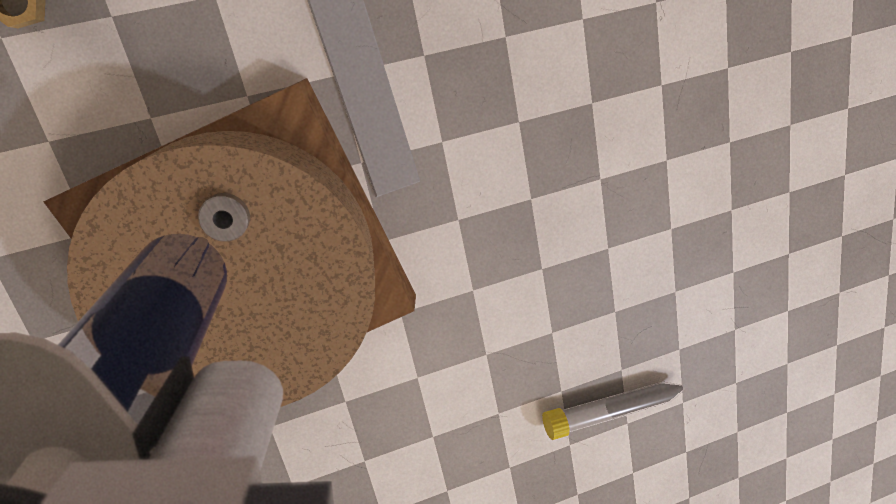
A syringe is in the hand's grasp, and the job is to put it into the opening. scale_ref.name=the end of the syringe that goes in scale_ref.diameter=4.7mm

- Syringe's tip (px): (201, 244)
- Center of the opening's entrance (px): (222, 219)
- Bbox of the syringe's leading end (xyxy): [192, 237, 209, 251]
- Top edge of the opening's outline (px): (221, 210)
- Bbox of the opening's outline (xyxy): [212, 210, 232, 228]
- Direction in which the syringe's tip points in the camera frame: [-0.18, -0.35, 0.92]
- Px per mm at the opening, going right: 3.7
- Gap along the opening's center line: 23.2 mm
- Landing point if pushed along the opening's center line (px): (222, 215)
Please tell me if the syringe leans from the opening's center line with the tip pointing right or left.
Left
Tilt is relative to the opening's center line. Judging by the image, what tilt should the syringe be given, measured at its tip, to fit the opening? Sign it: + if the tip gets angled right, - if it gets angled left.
2°
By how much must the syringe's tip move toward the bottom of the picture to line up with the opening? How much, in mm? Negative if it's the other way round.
1.1
